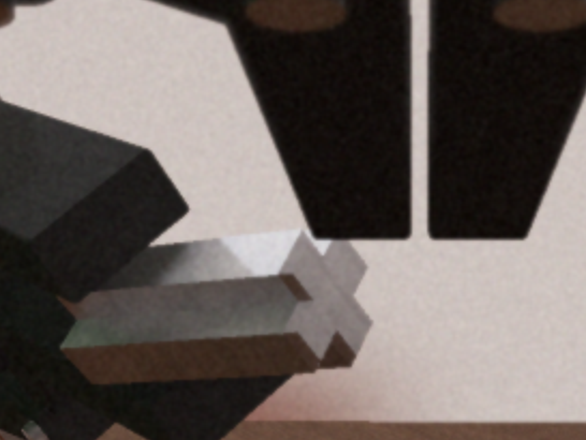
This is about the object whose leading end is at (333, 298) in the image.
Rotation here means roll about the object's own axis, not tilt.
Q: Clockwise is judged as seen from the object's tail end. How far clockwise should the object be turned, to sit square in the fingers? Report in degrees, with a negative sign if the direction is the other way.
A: -8
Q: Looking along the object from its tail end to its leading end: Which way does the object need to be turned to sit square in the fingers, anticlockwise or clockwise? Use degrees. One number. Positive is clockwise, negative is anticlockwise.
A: -8
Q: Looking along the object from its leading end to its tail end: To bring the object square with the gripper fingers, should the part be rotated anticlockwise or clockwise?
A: clockwise
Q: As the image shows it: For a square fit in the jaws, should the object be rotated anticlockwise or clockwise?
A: clockwise
